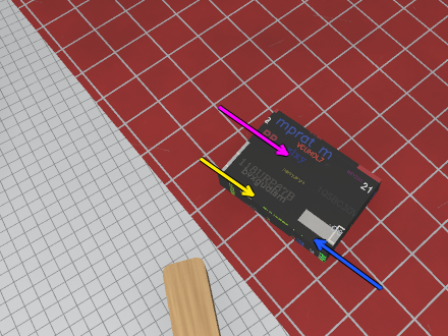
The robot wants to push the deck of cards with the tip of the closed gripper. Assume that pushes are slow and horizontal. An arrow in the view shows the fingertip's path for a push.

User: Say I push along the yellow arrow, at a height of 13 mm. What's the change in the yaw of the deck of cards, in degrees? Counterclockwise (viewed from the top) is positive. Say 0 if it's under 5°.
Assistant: 14

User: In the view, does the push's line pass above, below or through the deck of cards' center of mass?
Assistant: Below it

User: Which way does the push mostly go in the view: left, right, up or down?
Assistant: right
